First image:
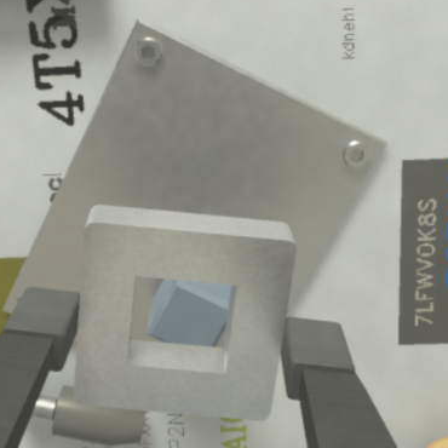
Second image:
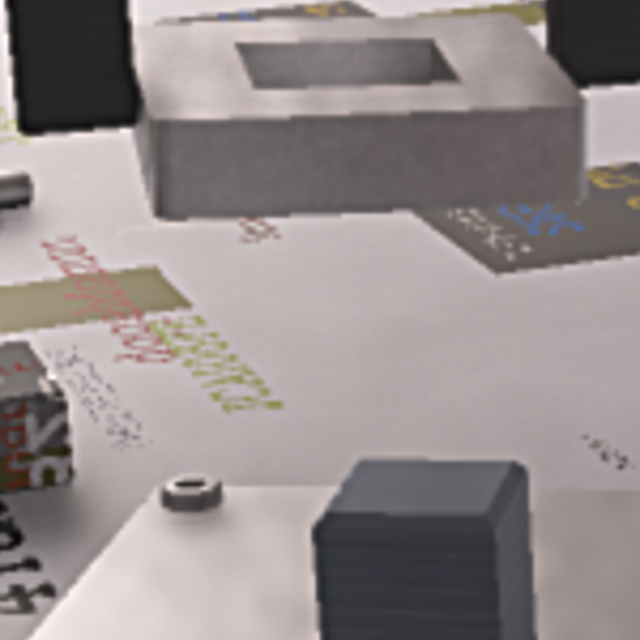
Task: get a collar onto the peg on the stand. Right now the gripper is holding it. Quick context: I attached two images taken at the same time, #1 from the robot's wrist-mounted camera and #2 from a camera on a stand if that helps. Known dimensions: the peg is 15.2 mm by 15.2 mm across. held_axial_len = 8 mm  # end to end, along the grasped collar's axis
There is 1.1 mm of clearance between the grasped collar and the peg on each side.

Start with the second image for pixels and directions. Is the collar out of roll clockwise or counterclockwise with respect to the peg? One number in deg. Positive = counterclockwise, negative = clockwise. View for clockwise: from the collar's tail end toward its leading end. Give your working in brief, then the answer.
Across its leading end, its midline runs from x=139, y=165 to x=549, y=150
Matched to the peg, that would run from x=147, y=147 to x=550, y=168
So it's rolled about 20° counterclockwise
Answer: 20
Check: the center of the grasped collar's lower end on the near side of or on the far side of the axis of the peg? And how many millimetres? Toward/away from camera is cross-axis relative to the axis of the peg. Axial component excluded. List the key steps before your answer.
The second image: leading end at x=346, y=157, peg at x=421, y=485
The first image: leading end at x=181, y=302, peg at x=190, y=322
Let g be the gap along the axis, d the offset away from the second image's camera, and s the offset to the right in the second image
s ≈ -4.5 mm
In the second image it looks 28.4 mm out along the axis: 0.94 g + 0.33 d = 28.4
In the first image it looks -3.5 mm out along the axis: 0.47 g - 0.88 d + 0.13 s = -3.5
Solving: g = 24.5 mm, d = 16.4 mm
Answer: 16.4 mm to the far side
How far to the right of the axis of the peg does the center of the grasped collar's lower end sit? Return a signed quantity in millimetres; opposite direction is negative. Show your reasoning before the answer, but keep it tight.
Leading end at x=346, y=157, peg at x=421, y=485
Gap along the axis ≈ 24.4 mm
Pushed straight on, it lands at x=365, y=428
Its miss has a component of 52.4 px left
Scale that way ≈ 11.73 px/mm
Offset = 52.4 / 11.73 = 4.5 mm
Answer: -4.5
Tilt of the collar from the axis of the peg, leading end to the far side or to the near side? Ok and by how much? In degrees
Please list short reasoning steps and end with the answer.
If it were straight, the collar would be seen about 77° from end-on
It's seen about 75° from end-on
Its tail end leans 77 - 75 = 2° to the near side, so its leading end points to the far side
Answer: 2° to the far side
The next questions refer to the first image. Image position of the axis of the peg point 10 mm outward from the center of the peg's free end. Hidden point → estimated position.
x=189, y=345
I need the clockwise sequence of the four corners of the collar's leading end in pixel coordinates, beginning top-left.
x=90, y=203, x=291, y=222, x=264, y=393, x=79, y=377
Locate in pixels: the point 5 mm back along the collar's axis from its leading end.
x=181, y=316
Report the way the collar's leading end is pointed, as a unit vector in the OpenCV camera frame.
[0.00, -0.30, 0.95]
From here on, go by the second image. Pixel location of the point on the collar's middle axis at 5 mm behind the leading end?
x=346, y=101
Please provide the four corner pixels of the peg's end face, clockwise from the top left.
x=361, y=459, x=513, y=460, x=484, y=514, x=325, y=512
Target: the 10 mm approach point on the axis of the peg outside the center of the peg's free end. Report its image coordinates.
x=414, y=370
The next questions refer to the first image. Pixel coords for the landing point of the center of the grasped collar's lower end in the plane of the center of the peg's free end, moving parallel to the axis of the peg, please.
x=187, y=251
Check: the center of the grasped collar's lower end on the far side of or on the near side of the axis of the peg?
Near side
